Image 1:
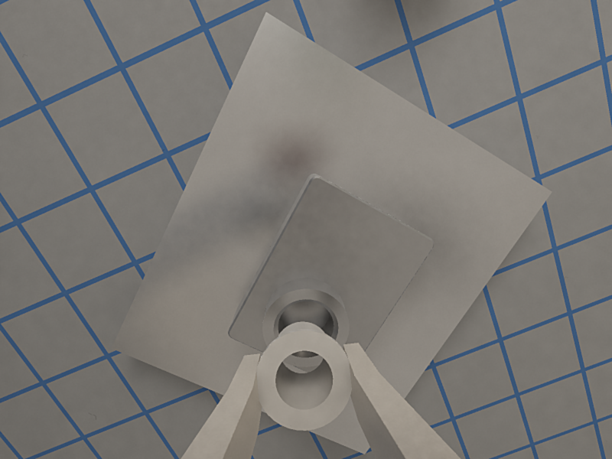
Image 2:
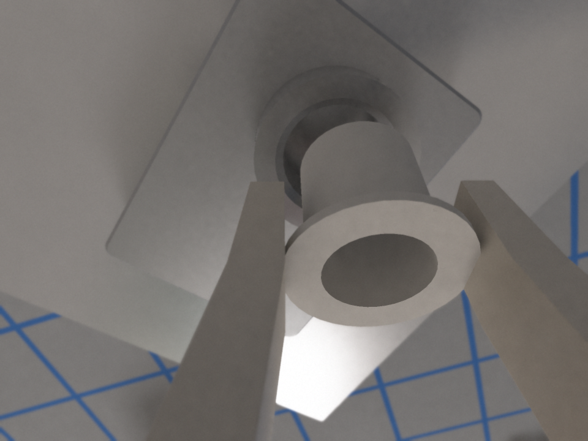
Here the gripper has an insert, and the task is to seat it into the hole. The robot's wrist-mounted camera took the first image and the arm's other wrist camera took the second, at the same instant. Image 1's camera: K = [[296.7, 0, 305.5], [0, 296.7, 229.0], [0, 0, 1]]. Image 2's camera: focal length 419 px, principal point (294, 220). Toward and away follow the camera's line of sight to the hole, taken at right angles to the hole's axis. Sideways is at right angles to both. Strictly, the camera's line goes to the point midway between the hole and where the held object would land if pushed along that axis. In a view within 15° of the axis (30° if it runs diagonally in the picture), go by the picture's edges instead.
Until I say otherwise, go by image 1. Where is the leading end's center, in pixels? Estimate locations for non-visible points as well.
(302, 350)
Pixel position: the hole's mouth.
(306, 329)
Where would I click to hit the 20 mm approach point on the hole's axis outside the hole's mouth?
(307, 355)
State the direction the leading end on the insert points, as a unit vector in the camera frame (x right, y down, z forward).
[-0.04, 0.05, 1.00]
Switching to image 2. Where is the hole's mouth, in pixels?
(337, 161)
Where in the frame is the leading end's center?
(356, 171)
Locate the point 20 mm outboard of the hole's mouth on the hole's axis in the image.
(351, 195)
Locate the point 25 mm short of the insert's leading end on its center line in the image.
(375, 256)
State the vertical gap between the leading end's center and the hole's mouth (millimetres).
13 mm
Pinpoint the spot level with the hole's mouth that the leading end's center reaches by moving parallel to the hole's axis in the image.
(347, 152)
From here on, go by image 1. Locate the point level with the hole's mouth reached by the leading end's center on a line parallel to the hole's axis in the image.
(301, 334)
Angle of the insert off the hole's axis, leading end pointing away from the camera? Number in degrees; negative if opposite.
15.9
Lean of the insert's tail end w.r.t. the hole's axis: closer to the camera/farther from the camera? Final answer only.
Closer
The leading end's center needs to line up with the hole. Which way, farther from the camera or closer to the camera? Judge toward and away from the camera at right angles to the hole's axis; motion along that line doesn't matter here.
Closer
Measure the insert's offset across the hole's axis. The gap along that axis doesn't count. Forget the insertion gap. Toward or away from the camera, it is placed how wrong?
Too far away from the camera
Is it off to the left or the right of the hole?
left
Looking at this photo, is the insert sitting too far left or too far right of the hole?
It's sitting too far left.
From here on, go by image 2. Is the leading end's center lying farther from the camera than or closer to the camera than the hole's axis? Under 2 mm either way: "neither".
neither
